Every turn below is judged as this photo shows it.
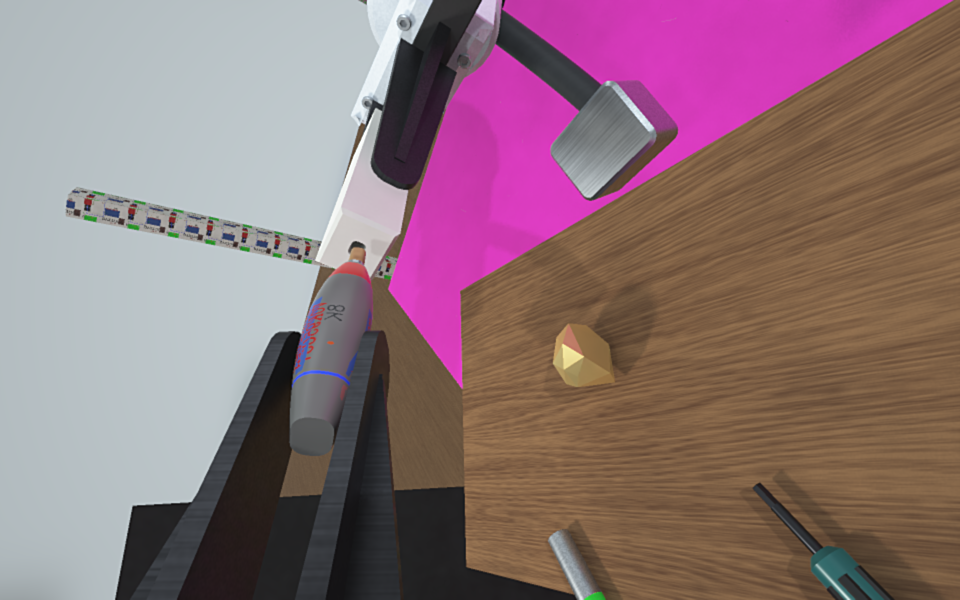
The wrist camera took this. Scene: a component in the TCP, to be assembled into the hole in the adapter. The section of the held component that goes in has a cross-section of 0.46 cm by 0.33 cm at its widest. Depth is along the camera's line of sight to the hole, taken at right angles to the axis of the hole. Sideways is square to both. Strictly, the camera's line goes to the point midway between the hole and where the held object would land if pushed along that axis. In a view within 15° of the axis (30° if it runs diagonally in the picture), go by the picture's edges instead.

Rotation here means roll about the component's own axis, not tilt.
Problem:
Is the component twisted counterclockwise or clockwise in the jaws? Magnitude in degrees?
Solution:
Clockwise, 15 deg
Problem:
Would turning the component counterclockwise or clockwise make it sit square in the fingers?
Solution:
Counterclockwise
